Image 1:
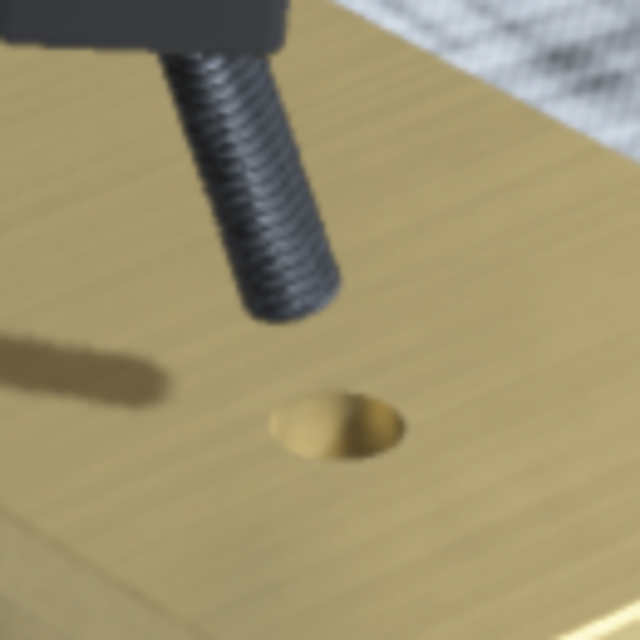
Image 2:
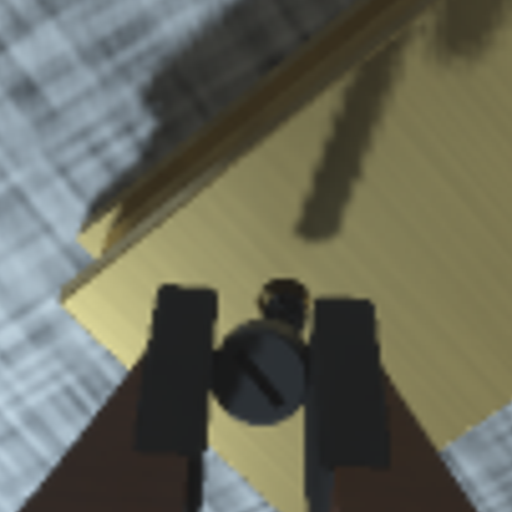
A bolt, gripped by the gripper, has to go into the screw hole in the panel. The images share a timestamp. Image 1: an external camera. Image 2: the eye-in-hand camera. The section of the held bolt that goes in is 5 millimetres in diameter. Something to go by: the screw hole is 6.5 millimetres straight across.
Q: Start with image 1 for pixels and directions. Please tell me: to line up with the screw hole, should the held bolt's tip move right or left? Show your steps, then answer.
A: Tip at [293, 294], screw hole at [337, 426]
Gap along the axis ≈ 7.0 mm
Pushed straight in, it lands at [289, 422]
Its miss has a component of 48.8 px left
Scale that way ≈ 21.13 px/mm
Offset = 48.8 / 21.13 = 2.3 mm
Answer: right
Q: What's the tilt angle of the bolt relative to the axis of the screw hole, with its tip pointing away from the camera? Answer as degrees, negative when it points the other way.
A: 6
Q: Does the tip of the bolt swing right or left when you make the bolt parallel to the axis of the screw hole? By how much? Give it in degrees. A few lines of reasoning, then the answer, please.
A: Tip at [293, 294]
10 mm back along its center line: [235, 125]
If it were straight, that would be at [299, 107]
The difference has a component of 62.8 px left
At about 21.62 px/mm, that's 62.8 / 21.62 = 2.9 mm
Its rear end leans asin(2.9 / 10) = 17° that way, so its tip points right
Answer: left, 17°
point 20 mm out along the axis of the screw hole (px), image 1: [351, 53]
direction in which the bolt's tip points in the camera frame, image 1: [0.30, 0.77, 0.56]
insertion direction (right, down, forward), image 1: [0.01, 0.86, 0.52]
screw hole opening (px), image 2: [283, 301]
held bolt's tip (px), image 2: [286, 313]
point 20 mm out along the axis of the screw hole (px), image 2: [283, 391]
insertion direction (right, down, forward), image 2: [-0.02, -0.47, 0.88]
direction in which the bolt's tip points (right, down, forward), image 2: [0.06, -0.18, 0.98]
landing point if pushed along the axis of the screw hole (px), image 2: [286, 284]
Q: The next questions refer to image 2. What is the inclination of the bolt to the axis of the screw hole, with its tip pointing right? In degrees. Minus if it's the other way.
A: 5
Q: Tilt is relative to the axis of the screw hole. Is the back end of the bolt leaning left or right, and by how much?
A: Left, 5°
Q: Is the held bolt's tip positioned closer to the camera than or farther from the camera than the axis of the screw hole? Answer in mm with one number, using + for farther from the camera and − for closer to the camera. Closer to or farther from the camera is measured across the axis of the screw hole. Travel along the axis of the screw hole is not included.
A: -2.3
